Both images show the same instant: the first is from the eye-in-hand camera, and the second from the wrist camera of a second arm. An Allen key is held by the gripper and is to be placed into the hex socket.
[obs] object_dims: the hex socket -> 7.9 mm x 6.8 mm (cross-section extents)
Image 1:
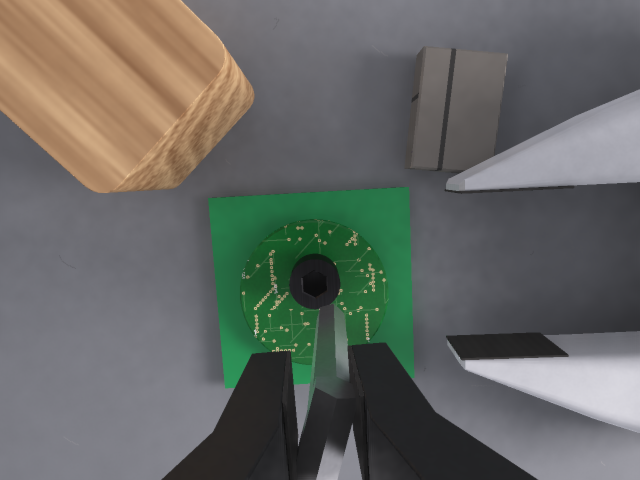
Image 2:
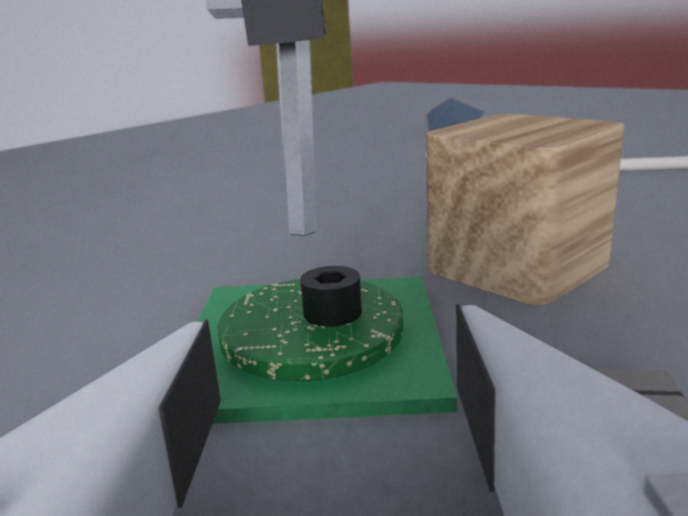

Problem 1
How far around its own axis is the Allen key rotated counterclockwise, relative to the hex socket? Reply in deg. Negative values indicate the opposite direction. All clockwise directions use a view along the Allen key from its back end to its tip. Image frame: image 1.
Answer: -16.9

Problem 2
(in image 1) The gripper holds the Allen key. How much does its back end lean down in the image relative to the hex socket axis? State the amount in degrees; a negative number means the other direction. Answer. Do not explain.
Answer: -2.0

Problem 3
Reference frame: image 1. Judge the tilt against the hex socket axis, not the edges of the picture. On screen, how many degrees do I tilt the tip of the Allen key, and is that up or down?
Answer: 2.0°, up

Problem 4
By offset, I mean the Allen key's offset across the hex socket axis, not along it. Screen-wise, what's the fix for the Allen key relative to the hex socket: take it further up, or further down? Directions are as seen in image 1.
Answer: Take it further up on the screen.

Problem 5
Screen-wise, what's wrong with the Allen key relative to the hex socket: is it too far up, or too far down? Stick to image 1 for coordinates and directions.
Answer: It's too far down on the screen.

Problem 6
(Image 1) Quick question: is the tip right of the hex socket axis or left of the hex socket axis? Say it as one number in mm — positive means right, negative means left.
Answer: 4.1

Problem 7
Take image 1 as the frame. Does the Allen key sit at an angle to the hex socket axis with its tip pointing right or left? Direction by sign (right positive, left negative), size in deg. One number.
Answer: 1.7

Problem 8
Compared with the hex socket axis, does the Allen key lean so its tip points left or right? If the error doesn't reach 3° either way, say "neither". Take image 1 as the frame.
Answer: neither
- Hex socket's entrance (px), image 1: [314, 284]
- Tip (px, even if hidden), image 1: [330, 316]
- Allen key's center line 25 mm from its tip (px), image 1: [330, 350]
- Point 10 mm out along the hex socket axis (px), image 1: [314, 293]
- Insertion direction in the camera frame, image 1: [-0.01, -0.13, 0.99]
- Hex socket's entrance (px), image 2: [330, 277]
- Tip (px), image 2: [302, 231]
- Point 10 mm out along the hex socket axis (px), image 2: [327, 238]
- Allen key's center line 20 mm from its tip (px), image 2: [297, 145]
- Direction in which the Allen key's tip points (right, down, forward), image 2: [0.02, 0.94, 0.34]
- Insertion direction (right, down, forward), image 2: [0.06, 0.93, 0.37]
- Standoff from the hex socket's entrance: 13.4 mm
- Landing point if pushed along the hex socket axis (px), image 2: [306, 284]
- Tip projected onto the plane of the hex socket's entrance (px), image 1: [328, 302]
